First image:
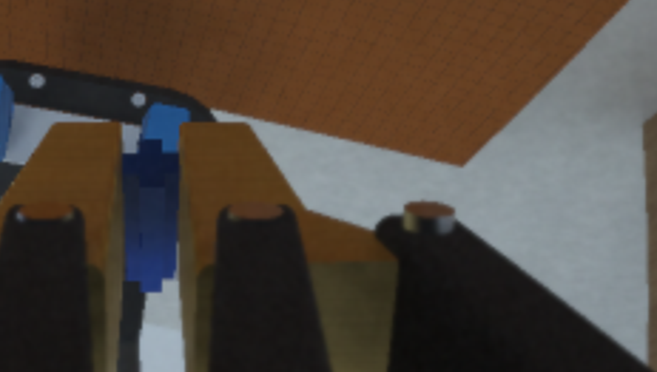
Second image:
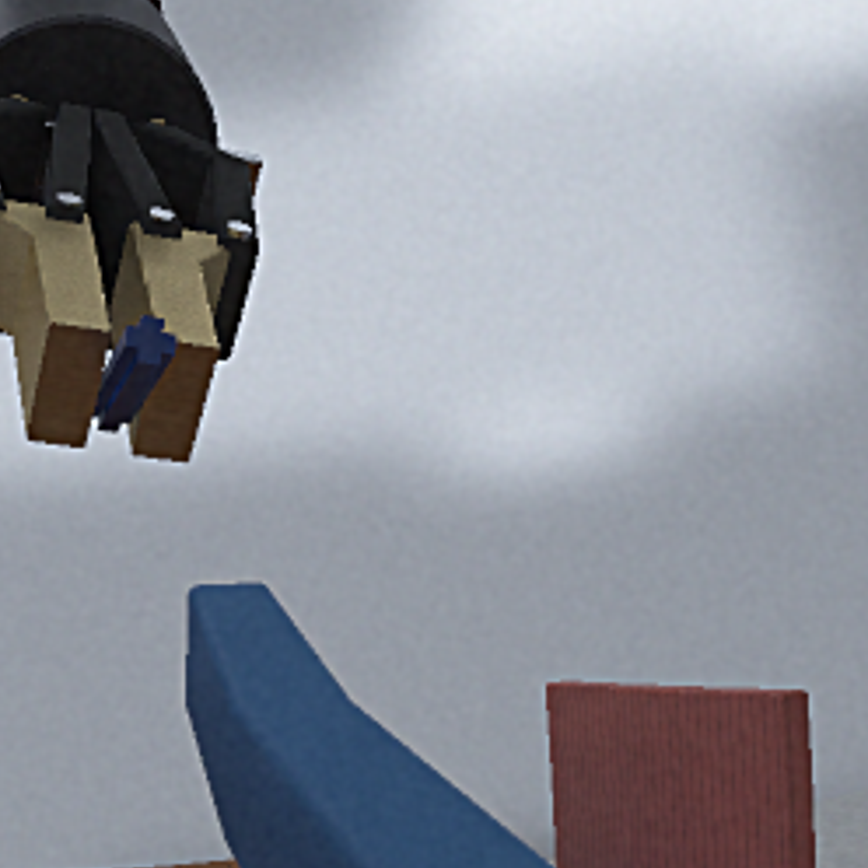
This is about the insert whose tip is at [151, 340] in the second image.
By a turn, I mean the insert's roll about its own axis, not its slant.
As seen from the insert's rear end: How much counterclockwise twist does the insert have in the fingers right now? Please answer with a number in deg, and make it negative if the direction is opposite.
3
